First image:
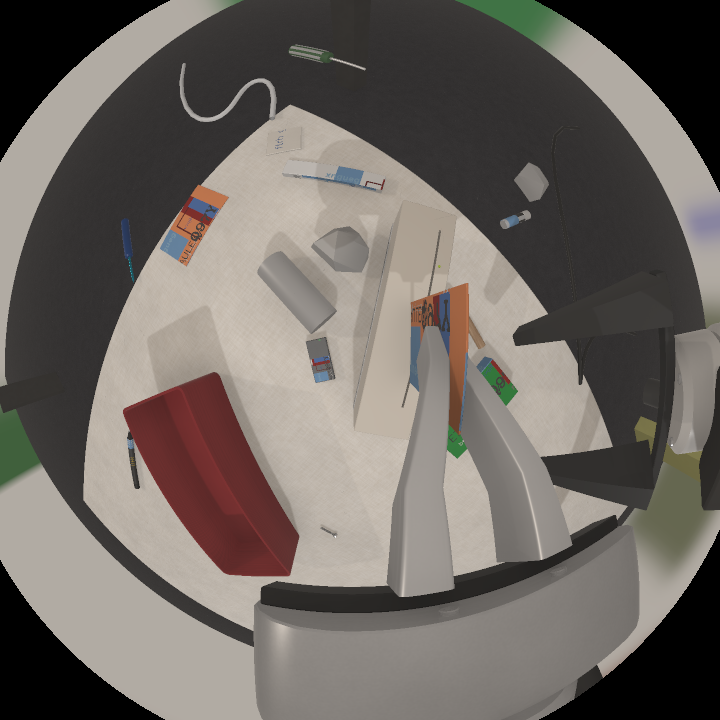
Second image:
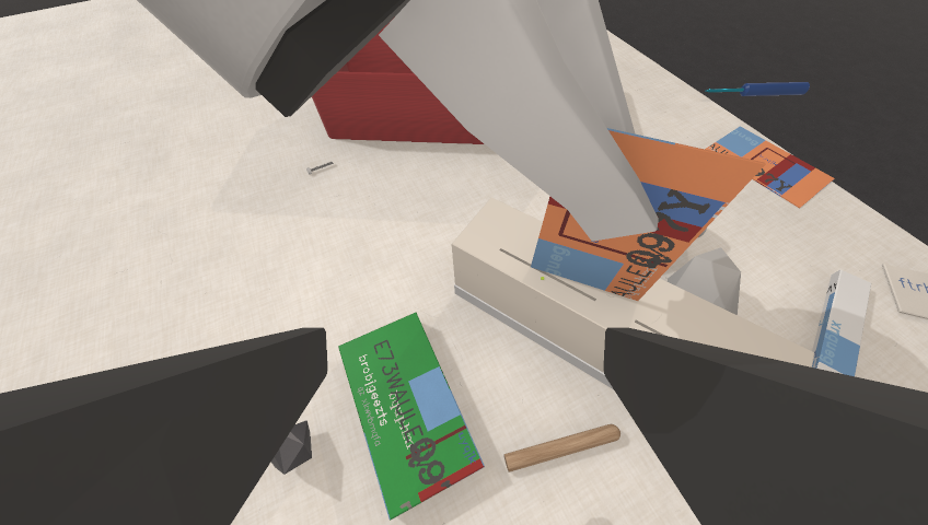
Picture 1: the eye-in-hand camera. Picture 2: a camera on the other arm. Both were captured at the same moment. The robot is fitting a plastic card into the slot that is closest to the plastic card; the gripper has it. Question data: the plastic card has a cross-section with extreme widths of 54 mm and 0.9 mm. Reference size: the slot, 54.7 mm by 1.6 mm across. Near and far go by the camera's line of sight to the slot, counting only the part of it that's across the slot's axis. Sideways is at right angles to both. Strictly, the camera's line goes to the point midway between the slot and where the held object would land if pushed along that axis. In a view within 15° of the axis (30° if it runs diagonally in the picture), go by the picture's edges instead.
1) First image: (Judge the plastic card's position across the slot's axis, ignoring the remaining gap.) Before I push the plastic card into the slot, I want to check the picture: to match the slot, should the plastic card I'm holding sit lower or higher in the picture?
lower
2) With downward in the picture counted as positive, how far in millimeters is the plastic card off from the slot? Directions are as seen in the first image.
-15.8 mm
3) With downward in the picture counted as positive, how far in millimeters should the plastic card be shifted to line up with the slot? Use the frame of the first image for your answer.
+15.8 mm
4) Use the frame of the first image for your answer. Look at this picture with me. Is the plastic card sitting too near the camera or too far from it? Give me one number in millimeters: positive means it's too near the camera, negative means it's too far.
+10.1 mm
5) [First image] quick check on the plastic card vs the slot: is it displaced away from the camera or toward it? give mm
toward the camera, 10.1 mm
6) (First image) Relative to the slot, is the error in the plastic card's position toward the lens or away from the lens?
Toward the lens
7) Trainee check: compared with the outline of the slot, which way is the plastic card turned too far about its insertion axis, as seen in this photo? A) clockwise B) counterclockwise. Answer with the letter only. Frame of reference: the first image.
B
